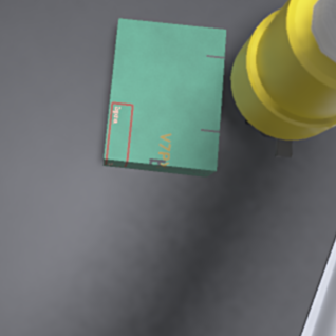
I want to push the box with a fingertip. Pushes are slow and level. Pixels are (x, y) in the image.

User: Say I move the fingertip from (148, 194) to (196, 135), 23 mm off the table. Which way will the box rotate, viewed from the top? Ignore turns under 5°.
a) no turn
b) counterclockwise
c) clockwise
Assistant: b
